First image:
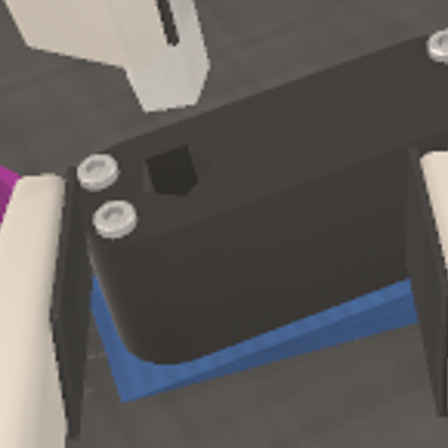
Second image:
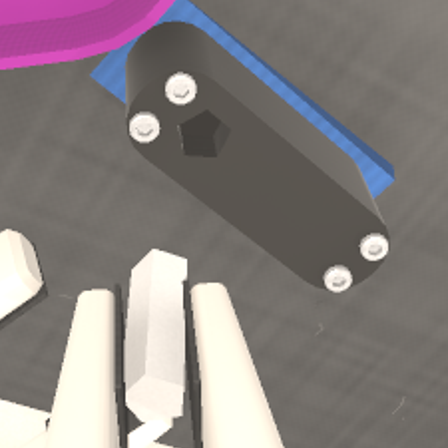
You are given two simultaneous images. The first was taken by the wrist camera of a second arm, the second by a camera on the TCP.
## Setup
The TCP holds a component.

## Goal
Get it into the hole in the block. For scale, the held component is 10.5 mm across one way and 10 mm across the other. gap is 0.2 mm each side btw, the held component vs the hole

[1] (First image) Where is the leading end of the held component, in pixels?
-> [169, 82]
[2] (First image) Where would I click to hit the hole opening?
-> [174, 171]
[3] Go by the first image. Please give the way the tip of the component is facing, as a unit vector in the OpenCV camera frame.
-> [0.15, 0.66, 0.74]
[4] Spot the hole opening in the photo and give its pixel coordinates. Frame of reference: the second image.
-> [203, 135]
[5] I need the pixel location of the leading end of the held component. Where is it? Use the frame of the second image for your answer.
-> [161, 271]
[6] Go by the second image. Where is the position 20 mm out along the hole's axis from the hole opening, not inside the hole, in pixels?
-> [212, 183]
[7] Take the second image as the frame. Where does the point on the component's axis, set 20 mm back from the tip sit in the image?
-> [157, 344]
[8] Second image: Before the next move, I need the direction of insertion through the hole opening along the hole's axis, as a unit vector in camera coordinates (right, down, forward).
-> [-0.04, -0.54, 0.84]
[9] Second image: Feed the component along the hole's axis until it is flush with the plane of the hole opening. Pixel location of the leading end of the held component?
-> [155, 193]
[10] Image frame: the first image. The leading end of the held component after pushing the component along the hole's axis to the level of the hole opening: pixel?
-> [214, 240]
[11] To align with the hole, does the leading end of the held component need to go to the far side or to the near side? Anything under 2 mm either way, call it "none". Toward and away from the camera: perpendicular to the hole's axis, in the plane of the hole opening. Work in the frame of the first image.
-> Far side
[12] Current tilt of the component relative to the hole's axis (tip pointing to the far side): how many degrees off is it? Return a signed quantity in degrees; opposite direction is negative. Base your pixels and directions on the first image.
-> 5.9
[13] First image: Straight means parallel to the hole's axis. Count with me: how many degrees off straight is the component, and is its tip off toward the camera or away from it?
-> 5.9 degrees, away from the camera.
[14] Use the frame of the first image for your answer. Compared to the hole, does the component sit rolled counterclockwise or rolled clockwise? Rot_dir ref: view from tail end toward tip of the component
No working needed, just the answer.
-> Counterclockwise
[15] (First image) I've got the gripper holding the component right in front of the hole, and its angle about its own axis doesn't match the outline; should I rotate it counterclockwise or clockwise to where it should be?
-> Rotate it 20.8° clockwise.
